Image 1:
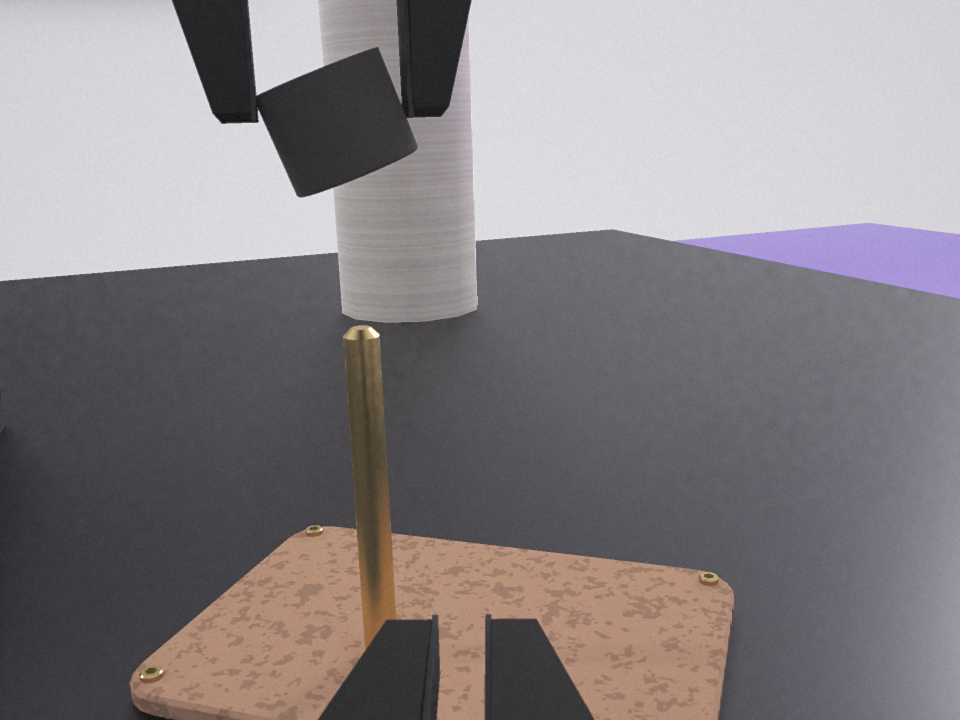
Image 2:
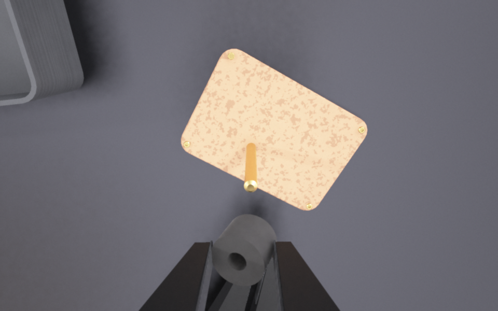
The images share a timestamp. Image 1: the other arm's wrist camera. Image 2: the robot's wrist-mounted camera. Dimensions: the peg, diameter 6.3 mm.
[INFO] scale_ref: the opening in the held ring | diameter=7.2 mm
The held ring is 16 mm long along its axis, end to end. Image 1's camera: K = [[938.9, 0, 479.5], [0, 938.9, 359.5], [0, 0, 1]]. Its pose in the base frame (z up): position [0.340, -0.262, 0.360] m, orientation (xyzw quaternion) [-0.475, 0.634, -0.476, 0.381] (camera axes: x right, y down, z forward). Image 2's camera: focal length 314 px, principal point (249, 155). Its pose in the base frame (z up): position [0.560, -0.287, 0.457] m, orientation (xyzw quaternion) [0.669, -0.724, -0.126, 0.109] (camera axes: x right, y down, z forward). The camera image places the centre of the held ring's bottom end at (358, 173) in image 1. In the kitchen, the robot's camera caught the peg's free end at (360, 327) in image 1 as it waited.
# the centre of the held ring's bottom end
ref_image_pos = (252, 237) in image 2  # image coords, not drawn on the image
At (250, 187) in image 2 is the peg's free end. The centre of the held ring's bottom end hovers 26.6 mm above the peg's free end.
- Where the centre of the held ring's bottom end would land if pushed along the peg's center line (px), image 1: (368, 339)
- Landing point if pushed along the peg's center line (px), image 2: (252, 204)
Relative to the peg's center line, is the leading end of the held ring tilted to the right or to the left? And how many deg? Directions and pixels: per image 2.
20° right
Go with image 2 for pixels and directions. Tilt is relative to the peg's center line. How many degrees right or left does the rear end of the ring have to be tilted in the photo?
20° right.
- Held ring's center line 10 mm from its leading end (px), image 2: (243, 251)
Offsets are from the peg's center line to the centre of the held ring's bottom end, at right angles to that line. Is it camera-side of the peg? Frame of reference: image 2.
No.
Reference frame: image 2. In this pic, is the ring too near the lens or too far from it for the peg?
Too far
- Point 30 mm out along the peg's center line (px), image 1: (349, 148)
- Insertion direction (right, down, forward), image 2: [0.01, -0.33, 0.94]
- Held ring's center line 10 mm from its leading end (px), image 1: (332, 111)
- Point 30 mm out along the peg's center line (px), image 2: (250, 221)
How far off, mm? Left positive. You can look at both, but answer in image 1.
-1.2 mm
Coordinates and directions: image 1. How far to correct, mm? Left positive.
1.2 mm
